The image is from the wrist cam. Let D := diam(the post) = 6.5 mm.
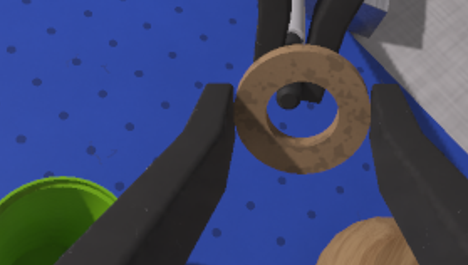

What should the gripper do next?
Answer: It's lined up and straight, so push it straight on.
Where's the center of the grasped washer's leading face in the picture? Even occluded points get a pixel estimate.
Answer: [302, 106]
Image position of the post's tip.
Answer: [288, 100]
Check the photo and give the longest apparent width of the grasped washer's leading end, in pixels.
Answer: 134 px
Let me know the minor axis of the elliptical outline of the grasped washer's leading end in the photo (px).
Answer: 120 px
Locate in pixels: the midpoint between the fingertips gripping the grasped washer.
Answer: [302, 113]
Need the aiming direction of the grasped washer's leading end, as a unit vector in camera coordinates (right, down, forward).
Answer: [0.01, -0.36, 0.93]
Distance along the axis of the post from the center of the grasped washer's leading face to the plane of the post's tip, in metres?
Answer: 0.0088 m
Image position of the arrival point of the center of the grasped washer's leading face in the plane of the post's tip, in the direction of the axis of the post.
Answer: [302, 90]
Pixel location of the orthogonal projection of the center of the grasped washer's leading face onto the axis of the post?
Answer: [287, 116]
